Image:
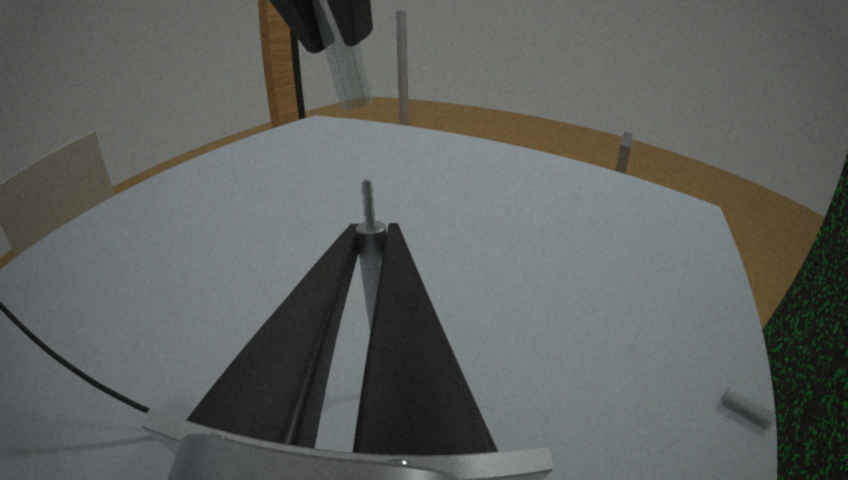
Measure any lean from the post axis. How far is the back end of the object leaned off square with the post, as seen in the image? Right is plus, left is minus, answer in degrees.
-10°
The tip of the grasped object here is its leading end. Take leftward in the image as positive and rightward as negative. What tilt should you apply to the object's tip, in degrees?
10°
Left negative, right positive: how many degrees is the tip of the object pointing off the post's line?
10°
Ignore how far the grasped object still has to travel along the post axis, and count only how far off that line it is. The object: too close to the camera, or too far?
Too close
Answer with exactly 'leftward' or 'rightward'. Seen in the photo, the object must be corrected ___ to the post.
rightward
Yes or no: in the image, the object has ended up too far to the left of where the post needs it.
Yes
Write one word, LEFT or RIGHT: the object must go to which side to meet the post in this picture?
RIGHT
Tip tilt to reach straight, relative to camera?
14° toward the camera.
